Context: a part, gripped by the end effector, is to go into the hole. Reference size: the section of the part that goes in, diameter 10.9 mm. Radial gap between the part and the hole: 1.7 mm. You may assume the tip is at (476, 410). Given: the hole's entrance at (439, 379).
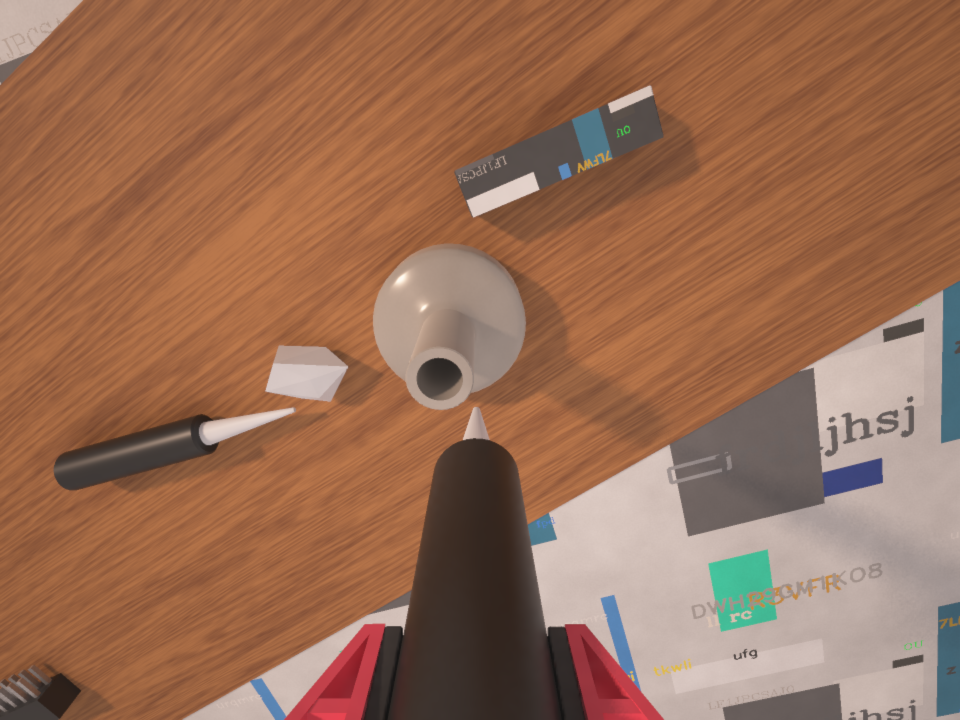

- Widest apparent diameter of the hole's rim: 46 px
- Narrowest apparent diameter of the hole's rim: 42 px
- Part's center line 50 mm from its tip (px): (475, 489)
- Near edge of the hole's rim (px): (441, 357)
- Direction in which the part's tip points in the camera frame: [-0.01, -0.24, 0.97]
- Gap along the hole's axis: 2.7 mm
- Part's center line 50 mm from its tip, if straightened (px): (475, 512)
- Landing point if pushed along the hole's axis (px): (476, 406)
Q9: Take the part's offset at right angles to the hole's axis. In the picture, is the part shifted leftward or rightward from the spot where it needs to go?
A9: It's shifted rightward.
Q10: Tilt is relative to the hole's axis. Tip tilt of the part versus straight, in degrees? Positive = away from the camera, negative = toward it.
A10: +7°
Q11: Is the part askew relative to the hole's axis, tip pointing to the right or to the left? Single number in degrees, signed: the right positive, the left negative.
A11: +1
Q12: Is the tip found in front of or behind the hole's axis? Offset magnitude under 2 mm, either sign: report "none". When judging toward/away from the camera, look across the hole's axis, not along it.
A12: Behind
